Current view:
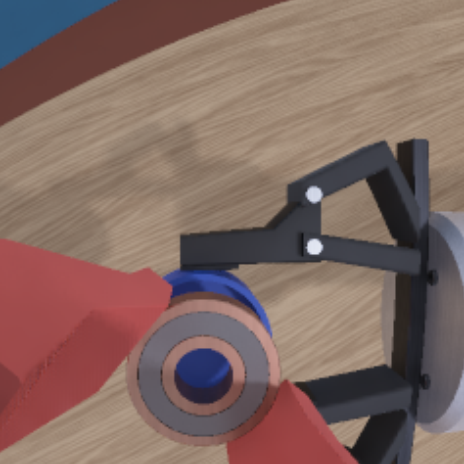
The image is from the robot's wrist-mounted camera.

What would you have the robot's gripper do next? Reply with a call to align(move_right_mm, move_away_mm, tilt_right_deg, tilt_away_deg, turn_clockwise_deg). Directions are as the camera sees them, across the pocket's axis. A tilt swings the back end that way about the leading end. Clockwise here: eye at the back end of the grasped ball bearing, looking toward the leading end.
align(0.0, 0.0, 0, 0, 0)

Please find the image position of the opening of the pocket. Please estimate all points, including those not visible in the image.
x=201, y=345

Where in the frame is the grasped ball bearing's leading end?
x=202, y=362

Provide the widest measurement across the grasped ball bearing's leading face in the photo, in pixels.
142 px

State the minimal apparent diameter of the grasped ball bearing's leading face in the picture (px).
135 px

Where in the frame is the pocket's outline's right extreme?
x=266, y=340

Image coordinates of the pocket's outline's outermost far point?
x=205, y=405

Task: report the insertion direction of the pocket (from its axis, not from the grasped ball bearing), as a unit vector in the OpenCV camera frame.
[-0.03, -0.20, 0.98]

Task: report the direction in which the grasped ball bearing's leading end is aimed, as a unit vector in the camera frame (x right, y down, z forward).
[-0.03, -0.20, 0.98]

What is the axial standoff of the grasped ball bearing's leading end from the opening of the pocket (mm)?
17 mm

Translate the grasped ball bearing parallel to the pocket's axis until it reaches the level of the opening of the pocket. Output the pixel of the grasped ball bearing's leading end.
x=201, y=345

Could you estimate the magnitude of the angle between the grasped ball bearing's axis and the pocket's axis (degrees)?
0°
